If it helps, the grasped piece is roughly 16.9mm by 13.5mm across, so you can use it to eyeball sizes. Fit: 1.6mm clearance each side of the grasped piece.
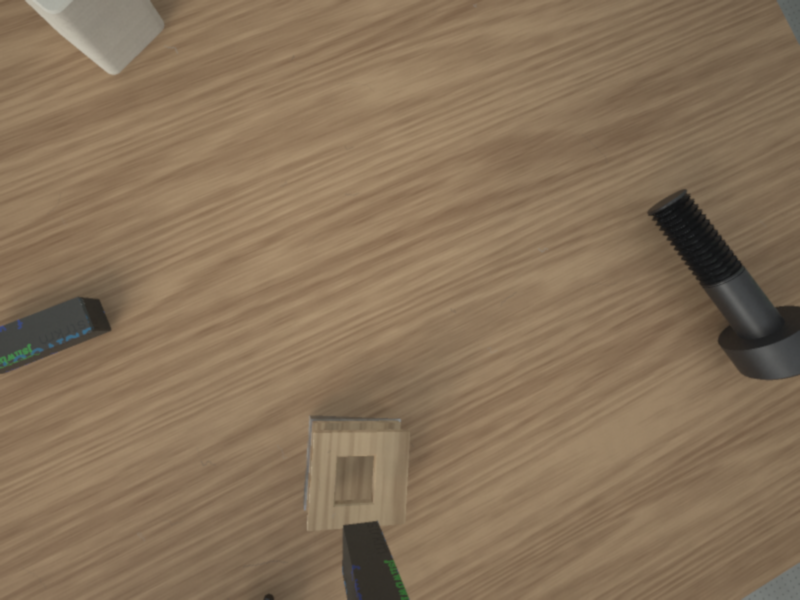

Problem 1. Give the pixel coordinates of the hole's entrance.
(355, 480)

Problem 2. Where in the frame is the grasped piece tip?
(359, 544)

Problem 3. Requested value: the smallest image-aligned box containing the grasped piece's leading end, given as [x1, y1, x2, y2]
[344, 521, 375, 567]

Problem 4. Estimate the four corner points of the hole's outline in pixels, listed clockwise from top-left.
(338, 456), (376, 455), (373, 503), (334, 505)

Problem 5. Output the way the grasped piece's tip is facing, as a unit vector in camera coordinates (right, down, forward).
[-0.26, 0.06, 0.96]

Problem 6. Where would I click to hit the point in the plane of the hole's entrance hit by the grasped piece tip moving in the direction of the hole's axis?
(352, 519)

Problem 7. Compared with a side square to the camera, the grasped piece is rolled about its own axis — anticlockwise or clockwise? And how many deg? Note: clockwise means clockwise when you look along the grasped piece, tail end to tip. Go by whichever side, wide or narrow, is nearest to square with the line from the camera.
Clockwise, 16°

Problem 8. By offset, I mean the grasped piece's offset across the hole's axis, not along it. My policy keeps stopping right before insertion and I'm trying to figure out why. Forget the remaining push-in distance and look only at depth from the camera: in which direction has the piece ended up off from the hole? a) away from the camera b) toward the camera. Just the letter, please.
a

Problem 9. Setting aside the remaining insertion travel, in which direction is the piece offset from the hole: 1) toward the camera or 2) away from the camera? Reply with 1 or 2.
2

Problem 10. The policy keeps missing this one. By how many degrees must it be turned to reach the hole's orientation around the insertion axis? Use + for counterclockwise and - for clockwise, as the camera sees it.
-3°

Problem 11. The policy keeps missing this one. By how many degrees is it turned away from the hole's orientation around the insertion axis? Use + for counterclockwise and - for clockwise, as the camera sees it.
3°

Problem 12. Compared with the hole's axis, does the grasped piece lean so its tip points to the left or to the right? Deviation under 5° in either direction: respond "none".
none

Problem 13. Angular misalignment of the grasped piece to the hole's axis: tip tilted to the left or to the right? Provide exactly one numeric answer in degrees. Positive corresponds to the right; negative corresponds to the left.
0
